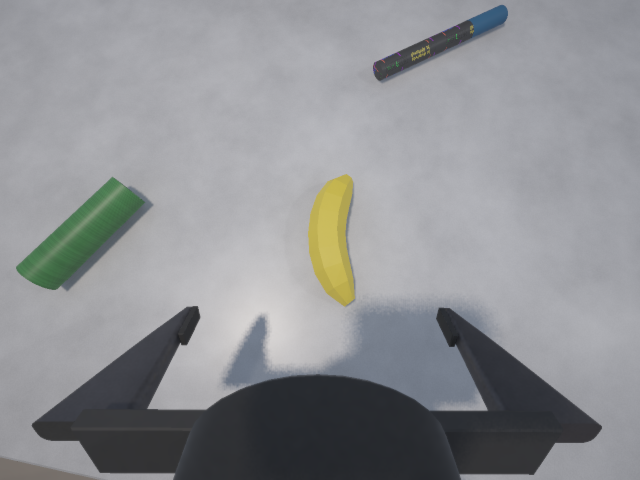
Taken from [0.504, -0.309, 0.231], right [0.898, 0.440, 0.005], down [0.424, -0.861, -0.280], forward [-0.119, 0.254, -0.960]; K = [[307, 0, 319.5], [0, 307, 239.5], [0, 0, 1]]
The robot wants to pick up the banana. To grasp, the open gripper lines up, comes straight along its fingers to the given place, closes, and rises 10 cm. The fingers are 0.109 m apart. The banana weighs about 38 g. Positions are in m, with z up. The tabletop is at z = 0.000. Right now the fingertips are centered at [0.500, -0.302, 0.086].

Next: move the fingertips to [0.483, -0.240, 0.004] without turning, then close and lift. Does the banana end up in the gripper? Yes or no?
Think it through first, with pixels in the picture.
Open fingertips: [263, 233] and [404, 234]
Their height above the table: 0.004 m
Way in: clear.
The fingers overlap it by 0.031 m from their tips.
Width at the pads: 0.028 m
Once gripped, the pads press on it about 5° from head-on.
Weight: about 38 g
Center of mass: [331, 233]
The pads can hold that.
Answer: Yes

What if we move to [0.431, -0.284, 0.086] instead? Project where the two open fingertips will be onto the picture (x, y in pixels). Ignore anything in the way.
[101, 216] and [319, 217]

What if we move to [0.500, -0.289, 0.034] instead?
[241, 297] and [413, 298]

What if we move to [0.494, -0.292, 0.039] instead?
[227, 297] and [404, 298]

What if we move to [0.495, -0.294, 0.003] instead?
[241, 304] and [391, 305]

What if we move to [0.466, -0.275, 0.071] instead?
[181, 239] and [382, 240]

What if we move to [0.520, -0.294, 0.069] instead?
[253, 316] and [467, 317]

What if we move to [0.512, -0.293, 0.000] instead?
[263, 314] and [413, 315]
